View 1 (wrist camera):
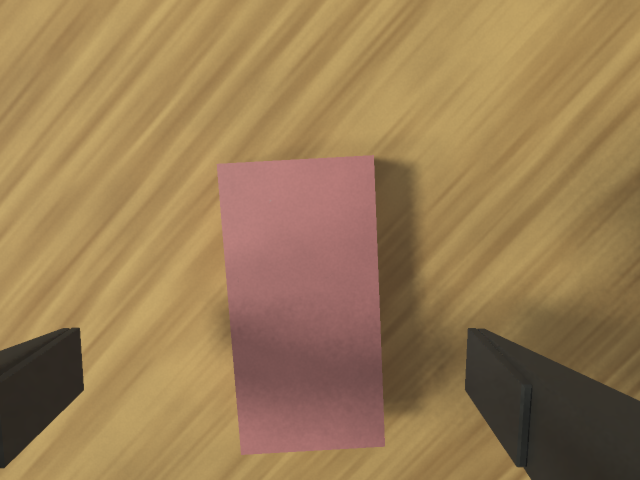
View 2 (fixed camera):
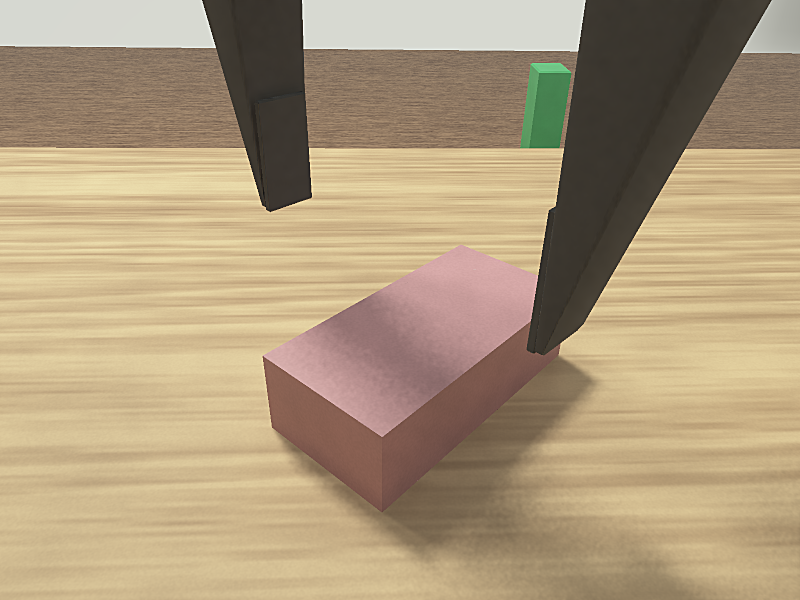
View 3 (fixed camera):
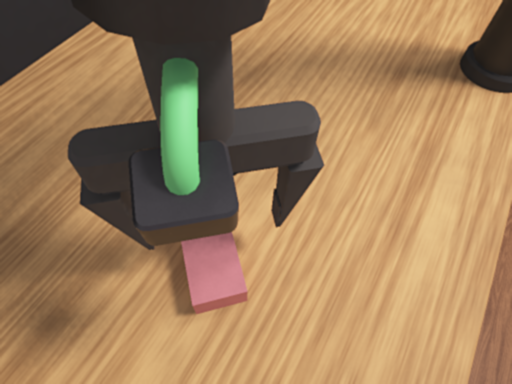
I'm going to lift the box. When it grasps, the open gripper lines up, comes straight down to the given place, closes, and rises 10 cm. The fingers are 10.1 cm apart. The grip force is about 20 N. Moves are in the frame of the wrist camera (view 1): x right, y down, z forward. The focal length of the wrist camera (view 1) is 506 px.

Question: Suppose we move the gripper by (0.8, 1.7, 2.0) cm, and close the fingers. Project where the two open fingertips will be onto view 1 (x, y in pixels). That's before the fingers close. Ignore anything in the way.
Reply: (141, 398) and (473, 398)

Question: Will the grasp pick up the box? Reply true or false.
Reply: false
